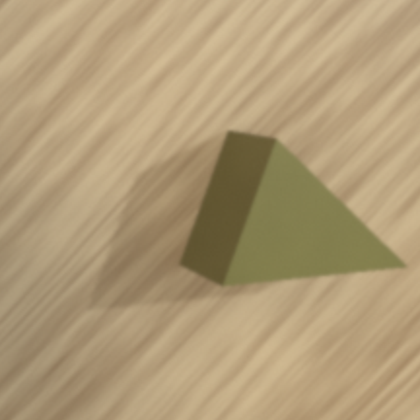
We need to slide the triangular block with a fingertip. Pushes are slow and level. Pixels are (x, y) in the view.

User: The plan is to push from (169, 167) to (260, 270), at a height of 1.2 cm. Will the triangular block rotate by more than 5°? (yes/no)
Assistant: yes
